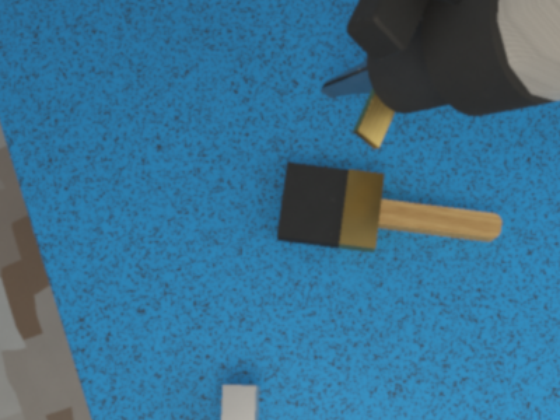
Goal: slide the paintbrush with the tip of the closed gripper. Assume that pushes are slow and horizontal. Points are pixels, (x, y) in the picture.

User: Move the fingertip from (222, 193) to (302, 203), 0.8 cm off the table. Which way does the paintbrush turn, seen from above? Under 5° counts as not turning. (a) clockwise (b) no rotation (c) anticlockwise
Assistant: b
